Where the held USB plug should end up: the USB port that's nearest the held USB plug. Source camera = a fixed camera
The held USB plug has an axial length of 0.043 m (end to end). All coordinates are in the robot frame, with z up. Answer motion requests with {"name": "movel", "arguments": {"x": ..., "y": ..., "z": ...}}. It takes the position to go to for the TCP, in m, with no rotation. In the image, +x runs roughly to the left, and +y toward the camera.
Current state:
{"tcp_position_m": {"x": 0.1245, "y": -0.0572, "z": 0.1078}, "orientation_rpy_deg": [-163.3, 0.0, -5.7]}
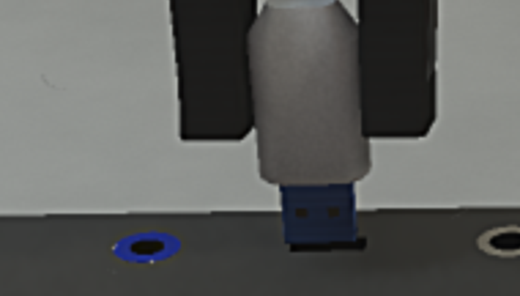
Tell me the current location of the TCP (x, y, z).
{"x": 0.1245, "y": -0.0572, "z": 0.1078}
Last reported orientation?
[-163.3, 0.0, -5.7]
